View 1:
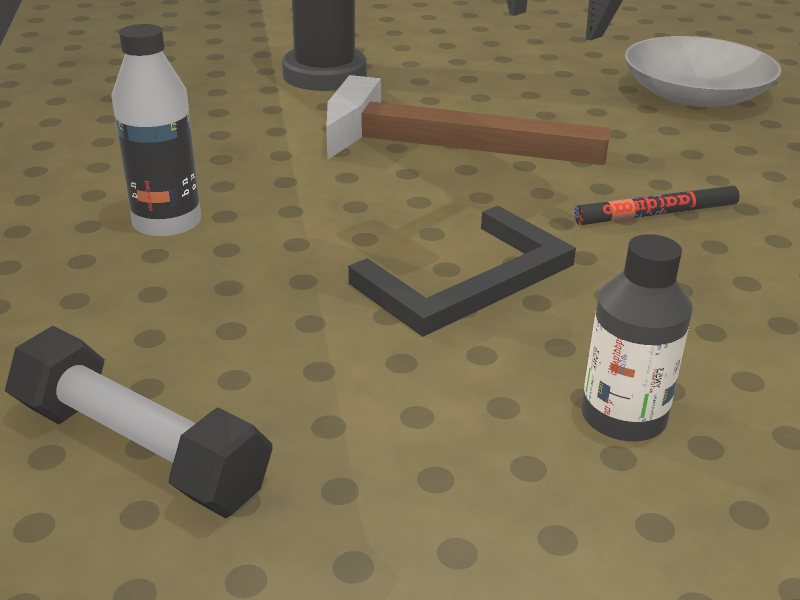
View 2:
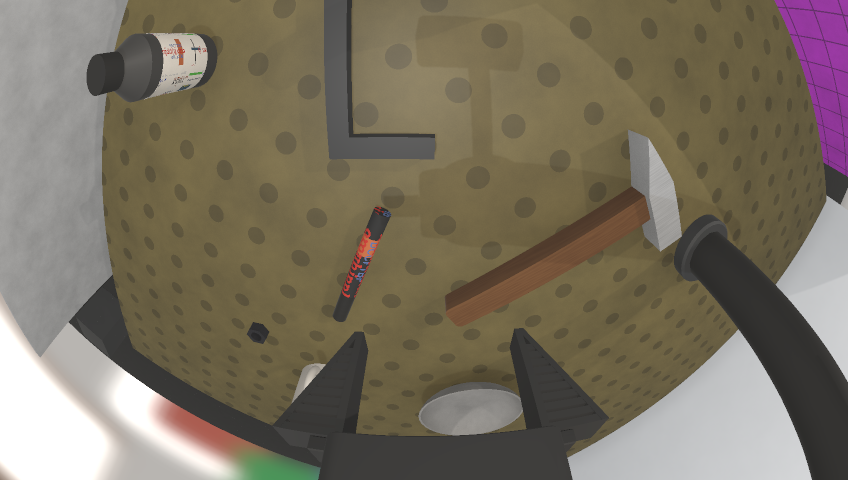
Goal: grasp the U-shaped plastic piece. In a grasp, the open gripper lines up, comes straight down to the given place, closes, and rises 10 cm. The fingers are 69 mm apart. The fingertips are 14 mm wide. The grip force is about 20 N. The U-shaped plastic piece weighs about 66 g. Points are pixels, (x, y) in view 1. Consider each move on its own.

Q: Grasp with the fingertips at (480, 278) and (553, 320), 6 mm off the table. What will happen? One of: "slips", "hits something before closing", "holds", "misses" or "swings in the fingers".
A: holds

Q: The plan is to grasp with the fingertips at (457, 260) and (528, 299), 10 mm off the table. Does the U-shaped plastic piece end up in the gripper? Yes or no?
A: Yes

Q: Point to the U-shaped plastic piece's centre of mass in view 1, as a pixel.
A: (476, 273)

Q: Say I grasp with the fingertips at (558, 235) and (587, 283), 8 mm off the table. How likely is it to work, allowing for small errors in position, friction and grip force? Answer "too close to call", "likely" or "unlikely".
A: unlikely

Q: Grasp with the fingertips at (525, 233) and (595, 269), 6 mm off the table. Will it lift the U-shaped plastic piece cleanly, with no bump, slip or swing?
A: No

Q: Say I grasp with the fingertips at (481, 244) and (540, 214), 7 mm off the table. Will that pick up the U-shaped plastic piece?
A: Yes

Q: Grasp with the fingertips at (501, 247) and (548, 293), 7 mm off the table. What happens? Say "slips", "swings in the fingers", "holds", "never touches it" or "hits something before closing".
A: holds

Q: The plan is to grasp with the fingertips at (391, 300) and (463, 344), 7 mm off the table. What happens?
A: A finger hits the U-shaped plastic piece on the way in.

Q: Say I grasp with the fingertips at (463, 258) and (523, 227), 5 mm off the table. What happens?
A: It's held firmly, and lifts cleanly.

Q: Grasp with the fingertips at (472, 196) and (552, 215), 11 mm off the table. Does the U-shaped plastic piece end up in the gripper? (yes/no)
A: no
